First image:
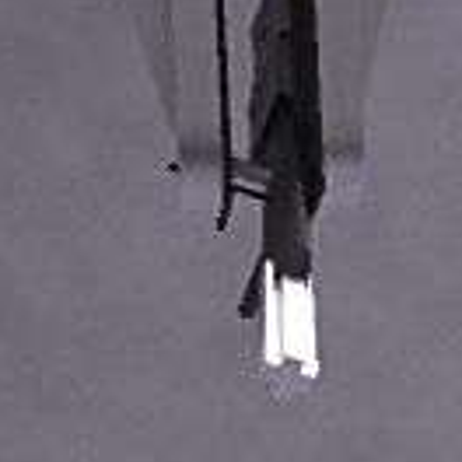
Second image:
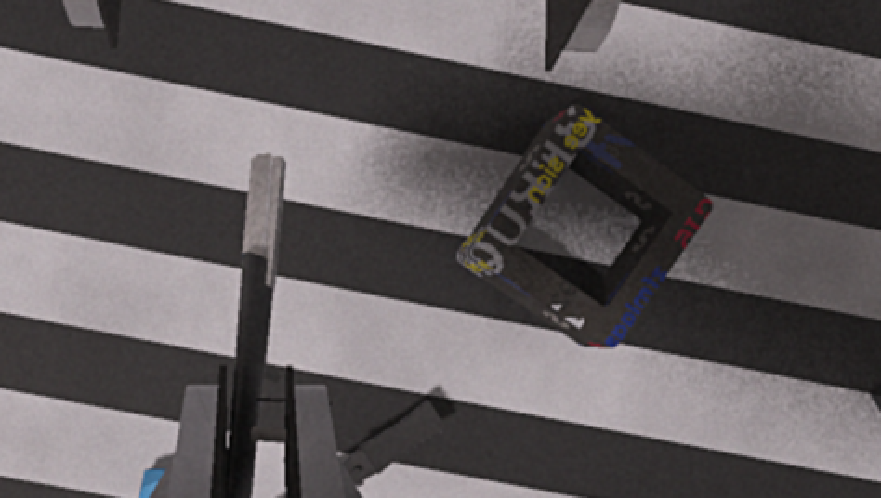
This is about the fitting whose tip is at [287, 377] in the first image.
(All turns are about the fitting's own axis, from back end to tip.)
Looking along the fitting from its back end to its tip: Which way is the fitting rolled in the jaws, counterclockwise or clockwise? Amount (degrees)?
20° counterclockwise

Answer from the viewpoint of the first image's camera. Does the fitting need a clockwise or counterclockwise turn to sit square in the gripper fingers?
Counterclockwise
